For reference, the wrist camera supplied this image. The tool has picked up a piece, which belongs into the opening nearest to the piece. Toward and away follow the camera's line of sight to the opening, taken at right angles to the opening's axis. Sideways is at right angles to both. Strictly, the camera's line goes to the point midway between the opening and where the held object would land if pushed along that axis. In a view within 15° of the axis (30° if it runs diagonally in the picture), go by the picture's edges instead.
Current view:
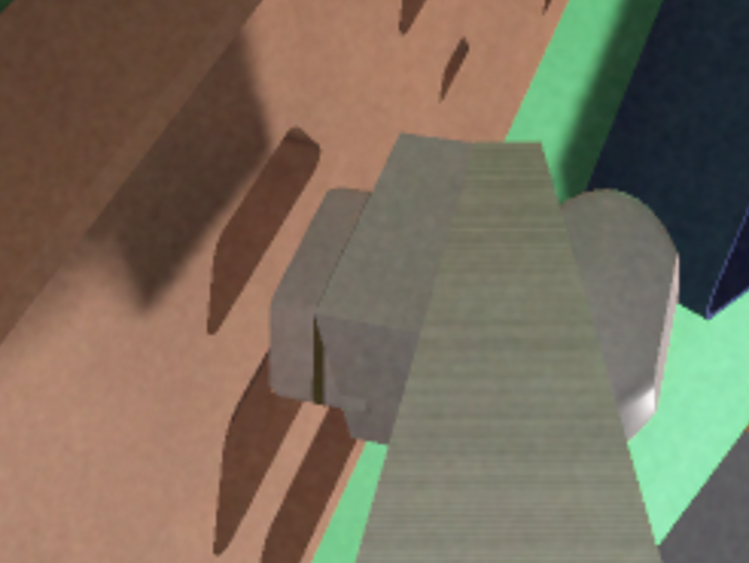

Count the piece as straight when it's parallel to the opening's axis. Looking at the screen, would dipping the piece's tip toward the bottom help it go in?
No
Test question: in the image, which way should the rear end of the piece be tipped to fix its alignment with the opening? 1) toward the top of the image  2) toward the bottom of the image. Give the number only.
2
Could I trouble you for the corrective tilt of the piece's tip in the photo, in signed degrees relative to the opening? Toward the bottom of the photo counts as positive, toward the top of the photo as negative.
-6.8°
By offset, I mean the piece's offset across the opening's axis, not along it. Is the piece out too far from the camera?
No
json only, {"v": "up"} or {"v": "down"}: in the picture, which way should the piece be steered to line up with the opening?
{"v": "up"}
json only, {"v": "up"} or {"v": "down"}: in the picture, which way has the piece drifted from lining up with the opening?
{"v": "down"}
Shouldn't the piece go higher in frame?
Yes
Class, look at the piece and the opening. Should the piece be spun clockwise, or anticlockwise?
anticlockwise
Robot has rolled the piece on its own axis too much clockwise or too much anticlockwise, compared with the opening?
clockwise
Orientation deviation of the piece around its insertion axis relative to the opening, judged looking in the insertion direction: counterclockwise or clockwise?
clockwise
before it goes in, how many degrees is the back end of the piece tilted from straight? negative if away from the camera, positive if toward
+2.8°
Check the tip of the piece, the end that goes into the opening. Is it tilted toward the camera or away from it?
Away from it
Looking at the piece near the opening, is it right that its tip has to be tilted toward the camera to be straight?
Yes
